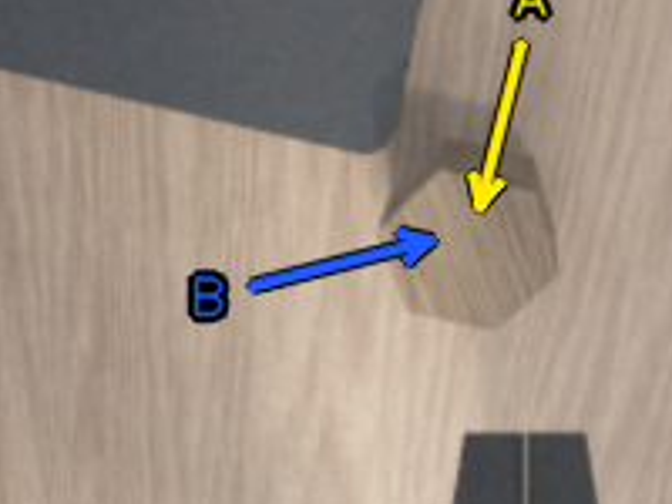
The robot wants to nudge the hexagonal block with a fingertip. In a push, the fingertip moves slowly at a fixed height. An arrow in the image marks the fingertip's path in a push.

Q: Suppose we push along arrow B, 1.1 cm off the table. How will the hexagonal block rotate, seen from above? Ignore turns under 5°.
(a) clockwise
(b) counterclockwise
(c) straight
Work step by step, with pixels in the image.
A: The push goes from (253, 285) to (430, 240).
In the image, it goes mostly right.
The center of mass is at (470, 233).
The push's line passes through the center of mass.
Pushing right, through the center of mass, slides it with almost no turn.
Answer: c
